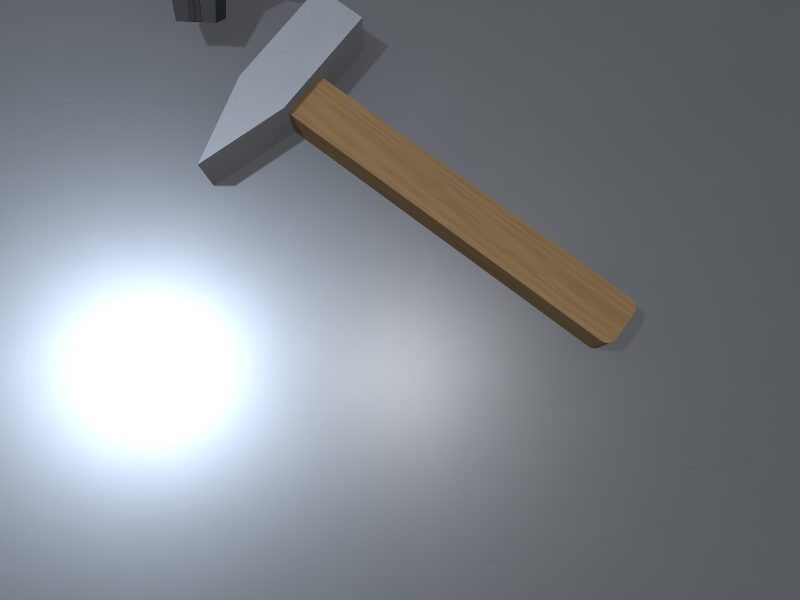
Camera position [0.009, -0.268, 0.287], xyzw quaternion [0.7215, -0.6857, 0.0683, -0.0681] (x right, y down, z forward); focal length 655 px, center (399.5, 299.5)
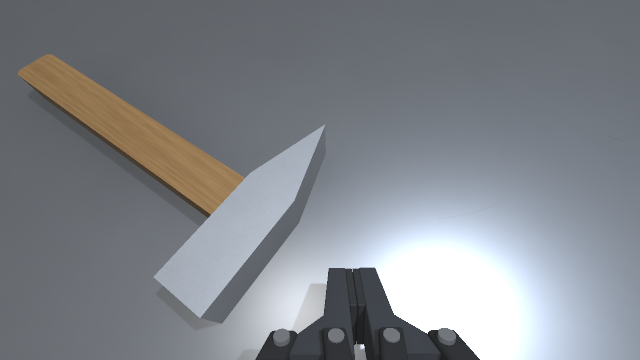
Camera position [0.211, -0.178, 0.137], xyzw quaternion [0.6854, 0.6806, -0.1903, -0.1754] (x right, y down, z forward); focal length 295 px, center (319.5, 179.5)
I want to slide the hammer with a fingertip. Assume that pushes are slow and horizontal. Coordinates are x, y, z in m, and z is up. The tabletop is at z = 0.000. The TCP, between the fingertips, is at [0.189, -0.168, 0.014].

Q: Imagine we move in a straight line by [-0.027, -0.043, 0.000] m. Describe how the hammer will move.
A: It slides along with almost no turn.

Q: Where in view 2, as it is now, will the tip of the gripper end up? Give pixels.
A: [251, 222]

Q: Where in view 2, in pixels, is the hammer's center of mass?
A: [237, 213]
